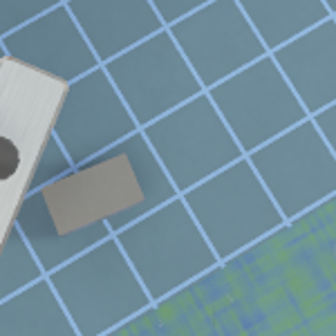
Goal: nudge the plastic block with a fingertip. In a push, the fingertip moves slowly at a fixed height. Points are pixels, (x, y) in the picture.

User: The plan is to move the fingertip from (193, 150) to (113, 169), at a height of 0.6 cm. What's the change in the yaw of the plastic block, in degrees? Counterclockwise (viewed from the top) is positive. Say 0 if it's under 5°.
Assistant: 15

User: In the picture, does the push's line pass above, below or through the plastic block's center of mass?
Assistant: Above it

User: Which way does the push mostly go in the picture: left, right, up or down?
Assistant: left
